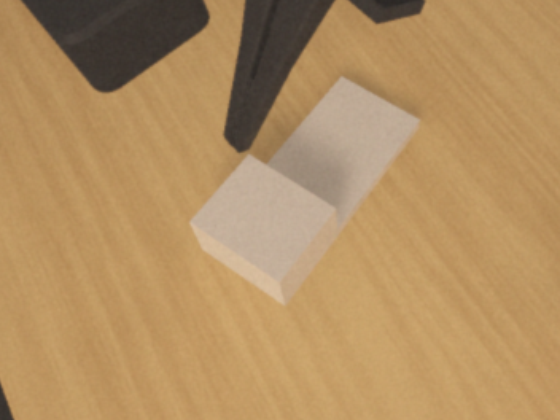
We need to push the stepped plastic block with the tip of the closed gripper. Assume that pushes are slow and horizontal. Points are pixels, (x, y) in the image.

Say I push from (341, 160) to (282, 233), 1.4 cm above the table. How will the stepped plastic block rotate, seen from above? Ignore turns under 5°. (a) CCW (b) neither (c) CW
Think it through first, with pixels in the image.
In the image, it goes mostly down.
The center of mass is at (291, 203).
The push's line passes right of the center of mass.
Pushing down, right of the center of mass, turns it clockwise.
Answer: c
